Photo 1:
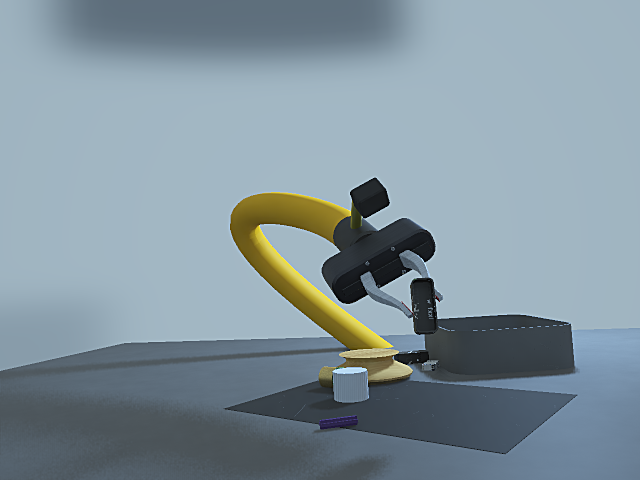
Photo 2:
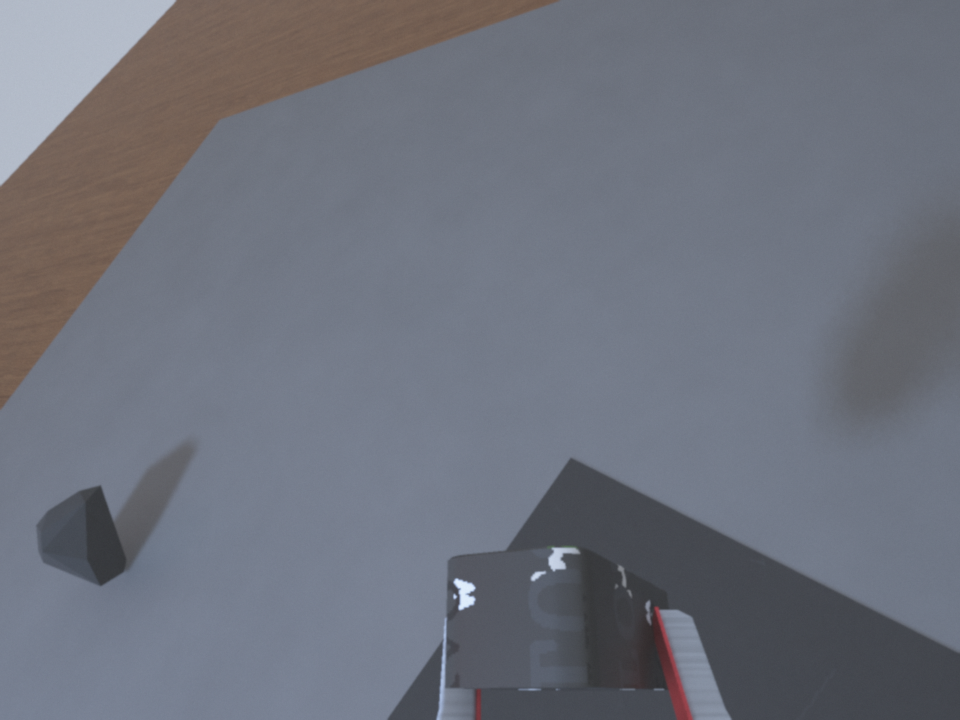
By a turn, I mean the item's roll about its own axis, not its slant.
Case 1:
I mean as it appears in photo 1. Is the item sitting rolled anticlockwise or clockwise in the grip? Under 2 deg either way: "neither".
Clockwise
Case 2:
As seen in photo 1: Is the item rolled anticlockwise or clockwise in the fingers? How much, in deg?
26.5 deg clockwise
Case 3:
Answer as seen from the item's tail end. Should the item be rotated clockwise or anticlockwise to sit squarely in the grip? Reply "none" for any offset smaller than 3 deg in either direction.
Clockwise
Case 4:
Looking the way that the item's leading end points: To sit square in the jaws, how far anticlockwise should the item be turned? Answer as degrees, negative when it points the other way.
-26.5
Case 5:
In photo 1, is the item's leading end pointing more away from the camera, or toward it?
Toward
